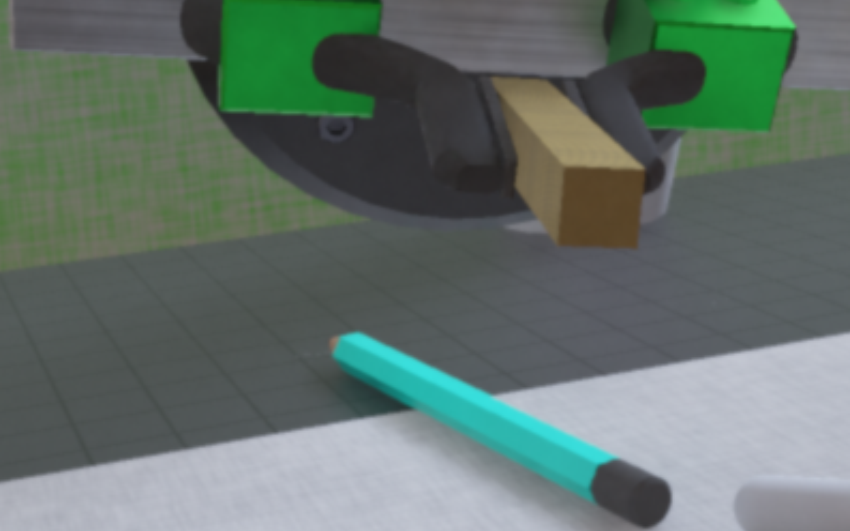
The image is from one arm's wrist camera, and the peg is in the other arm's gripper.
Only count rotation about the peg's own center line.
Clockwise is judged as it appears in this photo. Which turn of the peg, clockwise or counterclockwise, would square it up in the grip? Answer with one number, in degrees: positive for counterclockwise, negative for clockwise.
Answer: 0.0
